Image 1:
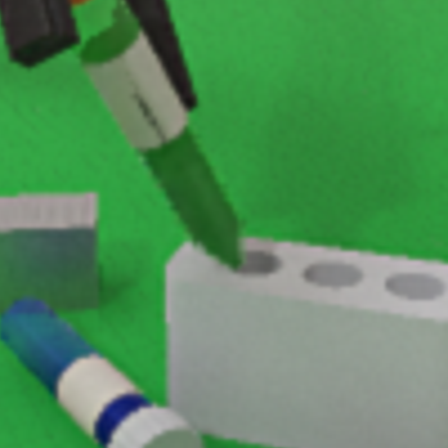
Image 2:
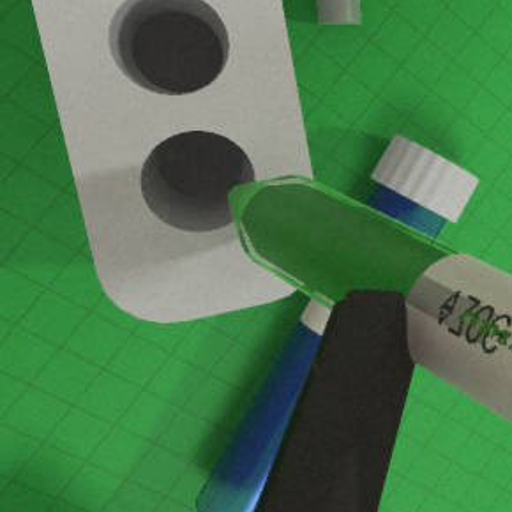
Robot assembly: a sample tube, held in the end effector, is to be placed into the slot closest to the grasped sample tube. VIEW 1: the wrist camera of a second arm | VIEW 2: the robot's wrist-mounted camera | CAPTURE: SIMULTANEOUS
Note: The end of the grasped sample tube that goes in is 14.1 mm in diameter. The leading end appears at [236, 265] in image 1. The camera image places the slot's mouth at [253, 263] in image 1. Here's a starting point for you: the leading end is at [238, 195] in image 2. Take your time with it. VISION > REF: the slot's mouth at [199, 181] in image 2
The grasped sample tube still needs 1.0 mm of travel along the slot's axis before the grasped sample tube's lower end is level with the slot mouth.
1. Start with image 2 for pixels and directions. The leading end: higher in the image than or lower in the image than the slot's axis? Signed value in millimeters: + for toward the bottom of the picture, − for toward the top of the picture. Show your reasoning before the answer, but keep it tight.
Leading end at [238, 195], slot at [199, 181]
Gap along the axis ≈ 1.0 mm
Pushed straight in, it lands at [238, 194]
Its miss has a component of 15.2 px toward the bottom of the picture
Scale that way ≈ 6.56 px/mm
Offset = 15.2 / 6.56 = 2.3 mm
Final answer: +2.3
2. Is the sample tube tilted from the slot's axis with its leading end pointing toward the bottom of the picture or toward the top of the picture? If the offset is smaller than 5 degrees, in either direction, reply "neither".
up
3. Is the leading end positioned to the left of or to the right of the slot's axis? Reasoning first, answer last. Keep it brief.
Leading end at [238, 195], slot at [199, 181]
Gap along the axis ≈ 1.0 mm
Pushed straight in, it lands at [238, 194]
Its miss has a component of 38.0 px right
Scale that way ≈ 7.37 px/mm
Offset = 38.0 / 7.37 = 5.2 mm
Final answer: right
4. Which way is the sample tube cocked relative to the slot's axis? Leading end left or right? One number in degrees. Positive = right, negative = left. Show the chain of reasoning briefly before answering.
Leading end at [238, 195]
50 mm back along its center line: [467, 321]
If it were straight, that would be at [260, 262]
The difference has a component of 214.4 px right
At about 9.69 px/mm, that's 214.4 / 9.69 = 22.1 mm
Its back end leans asin(22.1 / 50) = 26° that way, so its leading end points left
Final answer: -26
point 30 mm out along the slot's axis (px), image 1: [255, 150]
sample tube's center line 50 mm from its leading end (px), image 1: [149, 113]
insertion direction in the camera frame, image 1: [-0.02, 0.92, 0.39]
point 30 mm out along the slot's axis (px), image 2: [198, 210]
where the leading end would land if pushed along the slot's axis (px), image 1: [236, 269]
